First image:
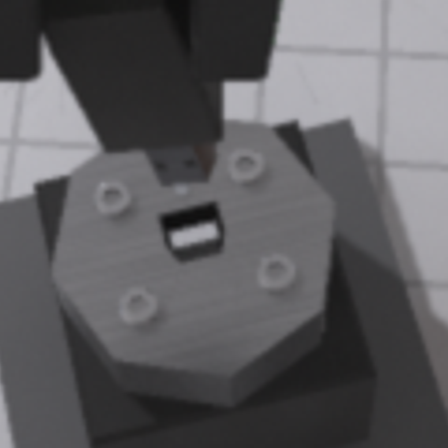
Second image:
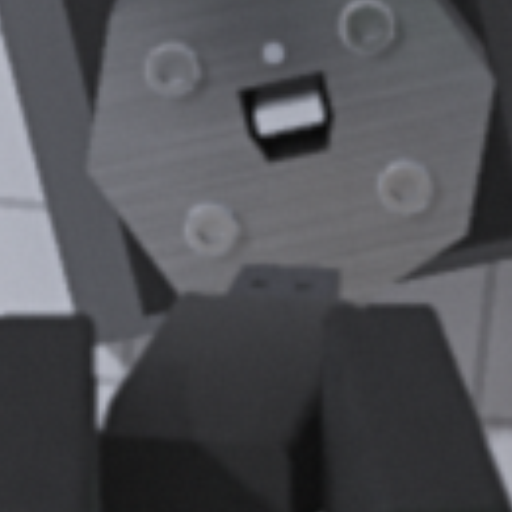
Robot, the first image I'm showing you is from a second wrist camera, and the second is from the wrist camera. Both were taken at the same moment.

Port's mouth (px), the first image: (193, 232)
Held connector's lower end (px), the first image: (184, 157)
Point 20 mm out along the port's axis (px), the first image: (186, 174)
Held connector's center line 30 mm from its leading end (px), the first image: (127, 33)
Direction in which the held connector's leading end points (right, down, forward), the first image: [0.23, 0.51, 0.83]
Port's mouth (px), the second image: (289, 118)
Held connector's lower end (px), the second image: (293, 307)
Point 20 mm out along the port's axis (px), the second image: (287, 176)
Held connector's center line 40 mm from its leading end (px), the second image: (196, 497)
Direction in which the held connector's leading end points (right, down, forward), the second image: [0.21, -0.14, 0.97]
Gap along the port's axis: 38.1 mm
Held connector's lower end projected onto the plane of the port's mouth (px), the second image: (296, 176)
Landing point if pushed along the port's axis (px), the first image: (199, 272)

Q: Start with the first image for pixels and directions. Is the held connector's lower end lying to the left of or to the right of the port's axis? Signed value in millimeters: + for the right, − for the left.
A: +0.1

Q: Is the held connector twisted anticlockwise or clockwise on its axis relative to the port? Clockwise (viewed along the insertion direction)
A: Clockwise

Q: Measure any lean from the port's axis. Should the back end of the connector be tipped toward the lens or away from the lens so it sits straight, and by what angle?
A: Toward the lens, 2°

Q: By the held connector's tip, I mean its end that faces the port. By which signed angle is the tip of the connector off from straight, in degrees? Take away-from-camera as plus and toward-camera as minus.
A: -2°

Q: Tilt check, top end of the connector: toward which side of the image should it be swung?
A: Right

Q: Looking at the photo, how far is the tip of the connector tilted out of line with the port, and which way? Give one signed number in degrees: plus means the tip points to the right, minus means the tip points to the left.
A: 8°

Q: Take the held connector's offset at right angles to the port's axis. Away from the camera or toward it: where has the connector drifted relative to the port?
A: Toward it

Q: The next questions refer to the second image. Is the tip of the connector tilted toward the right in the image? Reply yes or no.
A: yes

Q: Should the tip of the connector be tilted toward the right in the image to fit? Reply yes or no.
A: no

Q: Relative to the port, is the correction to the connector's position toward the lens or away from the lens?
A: Toward the lens

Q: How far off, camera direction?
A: 5.8 mm too far from the camera.

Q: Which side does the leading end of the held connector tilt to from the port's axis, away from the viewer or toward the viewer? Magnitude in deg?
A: Away, 1°
